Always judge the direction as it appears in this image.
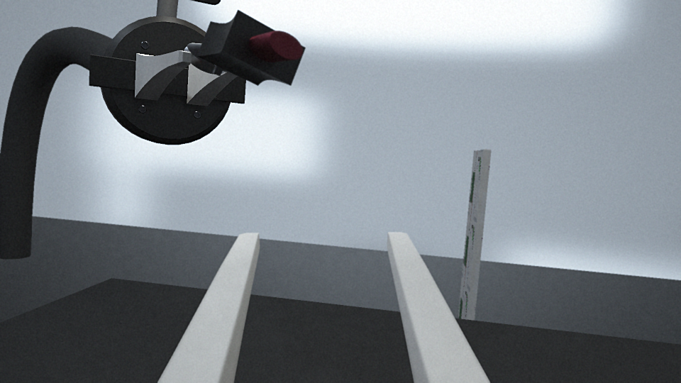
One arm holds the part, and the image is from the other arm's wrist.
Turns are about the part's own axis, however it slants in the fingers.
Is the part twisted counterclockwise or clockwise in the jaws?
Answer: Clockwise
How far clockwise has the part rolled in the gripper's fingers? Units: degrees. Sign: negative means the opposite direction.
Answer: 17.1
